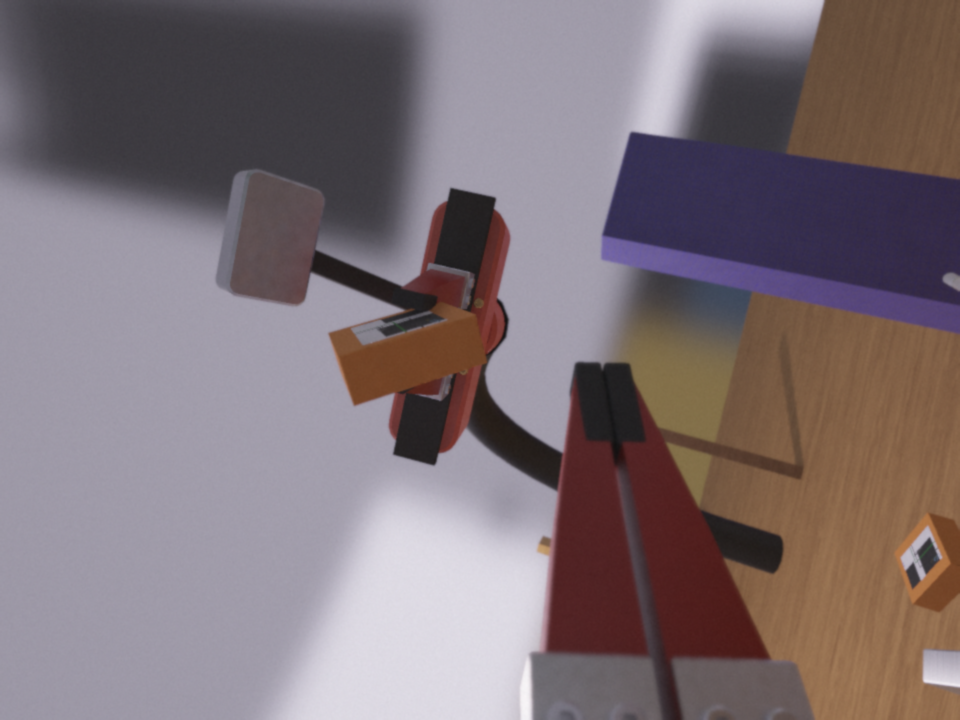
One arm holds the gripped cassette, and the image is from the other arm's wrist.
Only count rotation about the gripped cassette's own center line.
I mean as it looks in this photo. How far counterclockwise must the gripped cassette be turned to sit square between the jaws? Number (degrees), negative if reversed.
-27.4

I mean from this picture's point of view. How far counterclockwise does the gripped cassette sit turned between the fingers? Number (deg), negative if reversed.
27.4

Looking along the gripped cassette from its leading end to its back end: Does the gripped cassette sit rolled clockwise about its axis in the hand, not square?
no
